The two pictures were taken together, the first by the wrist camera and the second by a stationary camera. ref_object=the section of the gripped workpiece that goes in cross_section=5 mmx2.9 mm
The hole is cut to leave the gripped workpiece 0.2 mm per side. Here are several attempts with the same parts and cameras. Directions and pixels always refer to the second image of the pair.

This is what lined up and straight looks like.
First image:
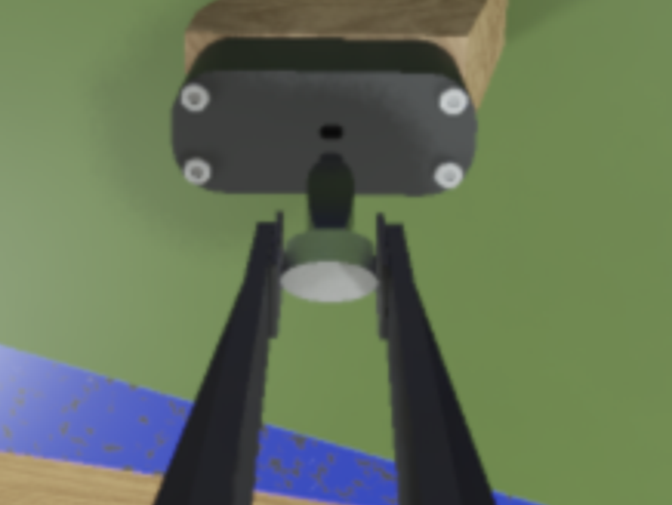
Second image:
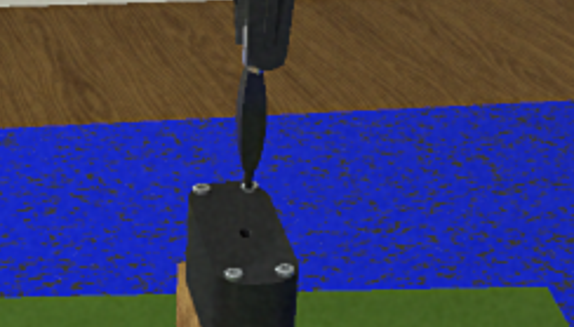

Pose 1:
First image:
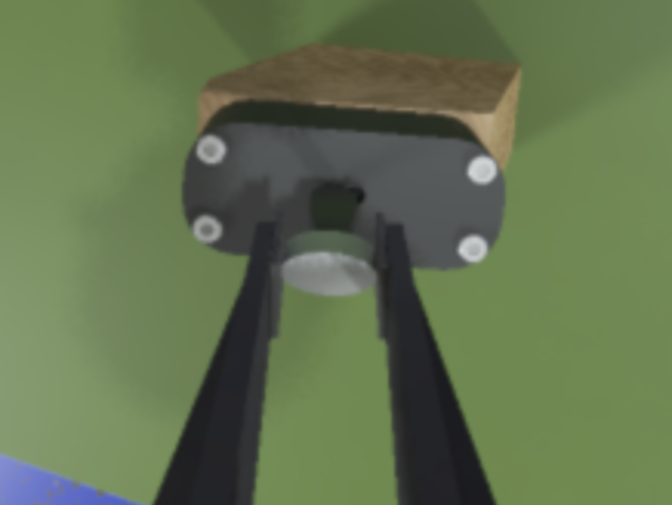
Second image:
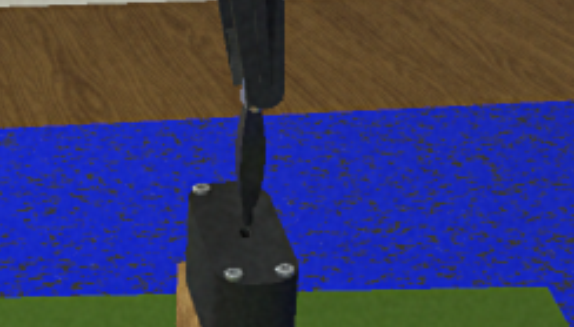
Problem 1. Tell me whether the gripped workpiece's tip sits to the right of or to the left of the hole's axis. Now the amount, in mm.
right, 0.4 mm
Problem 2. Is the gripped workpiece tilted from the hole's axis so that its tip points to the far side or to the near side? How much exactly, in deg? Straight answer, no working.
near side, 1°
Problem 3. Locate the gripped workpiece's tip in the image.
(247, 222)

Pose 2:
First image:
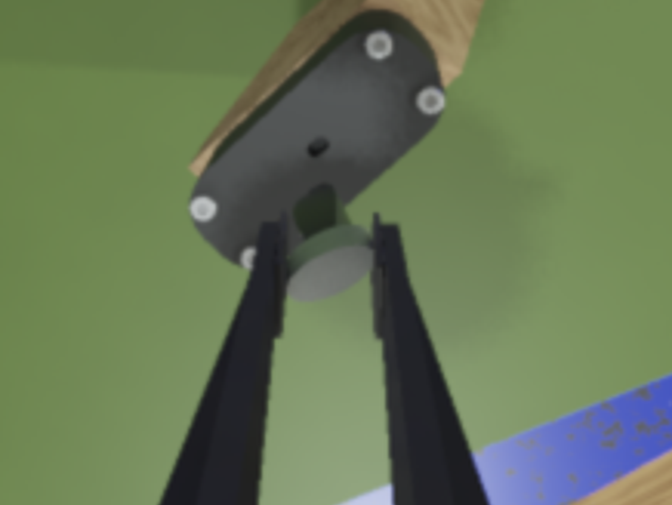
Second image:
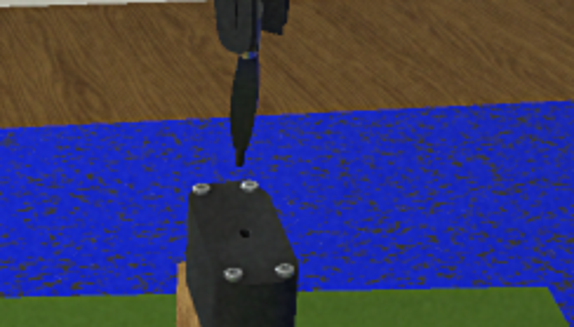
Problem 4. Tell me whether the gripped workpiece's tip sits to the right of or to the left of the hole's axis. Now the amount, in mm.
left, 2.9 mm
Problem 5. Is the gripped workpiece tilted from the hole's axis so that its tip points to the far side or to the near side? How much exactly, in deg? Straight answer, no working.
far side, 7°
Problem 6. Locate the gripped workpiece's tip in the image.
(239, 162)
